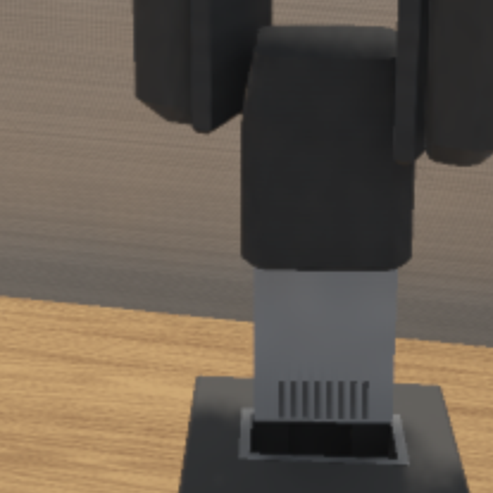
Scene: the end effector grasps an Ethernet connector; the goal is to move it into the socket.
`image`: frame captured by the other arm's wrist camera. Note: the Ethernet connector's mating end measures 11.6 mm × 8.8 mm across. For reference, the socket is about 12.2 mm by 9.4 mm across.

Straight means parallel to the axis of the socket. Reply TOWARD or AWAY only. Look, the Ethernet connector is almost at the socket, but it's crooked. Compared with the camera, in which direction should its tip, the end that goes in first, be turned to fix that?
TOWARD
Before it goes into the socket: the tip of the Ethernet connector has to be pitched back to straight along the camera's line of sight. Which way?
Toward the lens
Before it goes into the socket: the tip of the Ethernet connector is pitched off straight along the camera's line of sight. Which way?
Away from the lens
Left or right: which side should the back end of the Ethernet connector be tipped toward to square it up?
Right
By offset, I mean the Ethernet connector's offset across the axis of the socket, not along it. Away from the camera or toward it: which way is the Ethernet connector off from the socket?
away
